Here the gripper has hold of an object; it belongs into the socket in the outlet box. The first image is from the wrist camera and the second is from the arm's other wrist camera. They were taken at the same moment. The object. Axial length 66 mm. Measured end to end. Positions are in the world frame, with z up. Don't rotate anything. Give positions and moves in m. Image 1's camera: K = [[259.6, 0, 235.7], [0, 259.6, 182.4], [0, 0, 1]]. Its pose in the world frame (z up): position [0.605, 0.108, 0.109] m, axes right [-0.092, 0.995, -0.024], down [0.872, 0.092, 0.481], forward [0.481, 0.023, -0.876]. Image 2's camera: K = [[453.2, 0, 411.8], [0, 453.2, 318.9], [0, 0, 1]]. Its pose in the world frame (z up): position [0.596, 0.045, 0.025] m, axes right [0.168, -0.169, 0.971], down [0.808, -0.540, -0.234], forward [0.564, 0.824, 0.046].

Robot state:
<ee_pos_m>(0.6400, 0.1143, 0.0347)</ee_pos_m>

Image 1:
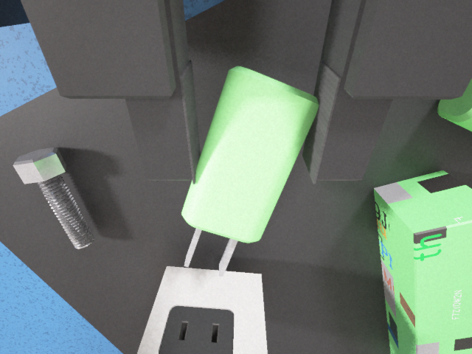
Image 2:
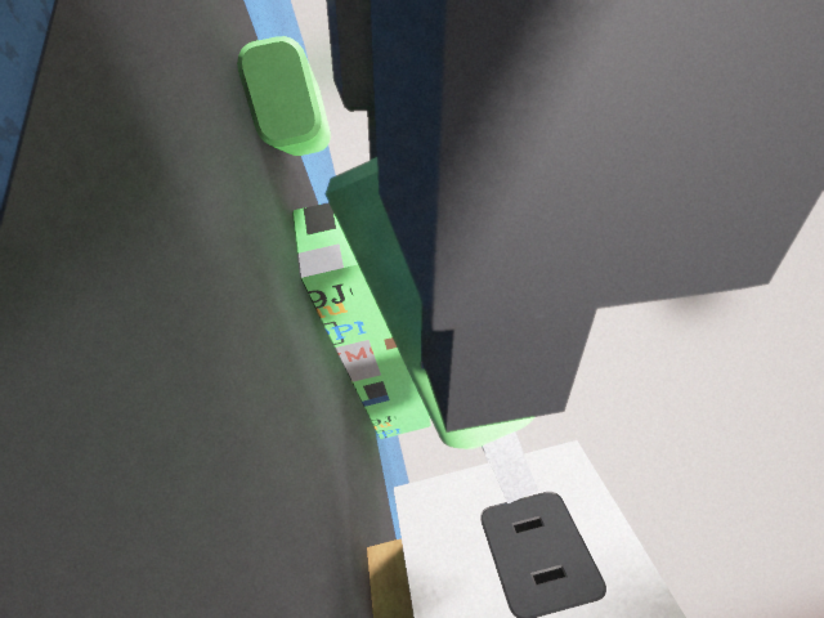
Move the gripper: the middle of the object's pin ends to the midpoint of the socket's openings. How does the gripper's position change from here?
(0.0310, -0.0003, 0.0052)

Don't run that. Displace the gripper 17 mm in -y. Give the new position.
(0.6400, 0.0973, 0.0347)
